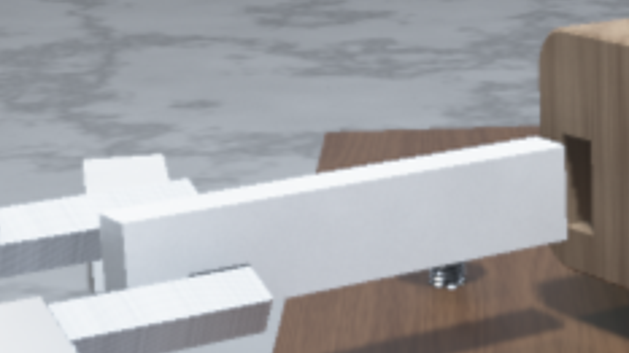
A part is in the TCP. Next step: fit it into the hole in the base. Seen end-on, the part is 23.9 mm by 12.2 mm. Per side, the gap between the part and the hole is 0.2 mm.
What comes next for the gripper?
It's lined up and straight, so slide it straight in.
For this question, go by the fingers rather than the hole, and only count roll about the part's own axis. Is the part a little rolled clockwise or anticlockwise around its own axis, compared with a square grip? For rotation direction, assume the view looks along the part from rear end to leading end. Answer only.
anticlockwise
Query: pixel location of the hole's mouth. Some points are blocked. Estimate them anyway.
(577, 183)
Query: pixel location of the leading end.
(551, 188)
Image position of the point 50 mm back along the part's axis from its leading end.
(375, 221)
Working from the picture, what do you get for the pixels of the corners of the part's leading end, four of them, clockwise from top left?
(536, 137), (564, 145), (566, 239), (538, 229)
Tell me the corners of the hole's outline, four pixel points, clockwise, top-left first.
(562, 132), (591, 140), (593, 235), (564, 225)
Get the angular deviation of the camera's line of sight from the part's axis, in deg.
57°
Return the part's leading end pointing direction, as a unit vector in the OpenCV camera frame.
[0.74, -0.16, 0.65]
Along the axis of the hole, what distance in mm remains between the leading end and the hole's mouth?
8.1 mm
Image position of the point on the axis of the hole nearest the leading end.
(551, 188)
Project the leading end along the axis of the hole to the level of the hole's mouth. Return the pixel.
(577, 183)
